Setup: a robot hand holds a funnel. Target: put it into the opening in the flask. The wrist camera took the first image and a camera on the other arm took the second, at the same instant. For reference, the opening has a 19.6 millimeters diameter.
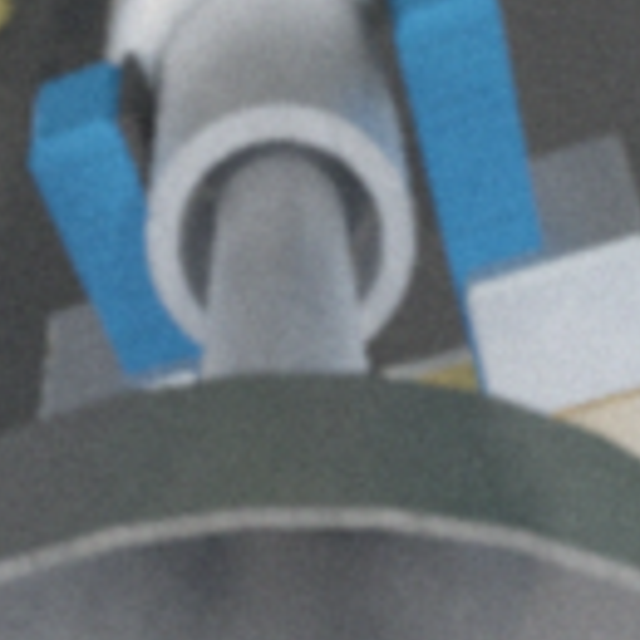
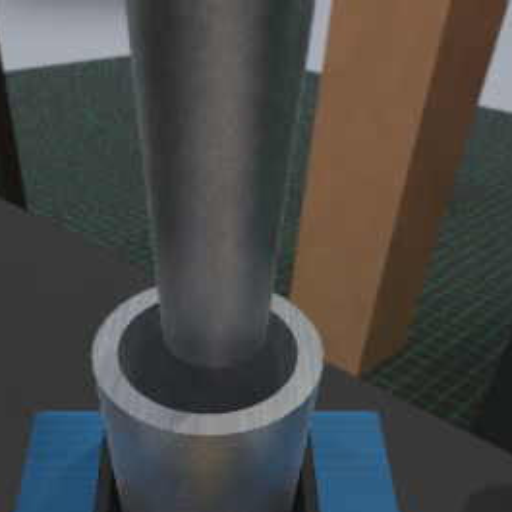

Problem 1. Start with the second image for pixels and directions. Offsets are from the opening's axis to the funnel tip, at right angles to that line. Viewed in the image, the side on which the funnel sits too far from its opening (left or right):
Right

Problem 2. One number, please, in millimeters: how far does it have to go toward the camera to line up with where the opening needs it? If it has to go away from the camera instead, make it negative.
+2.5 mm
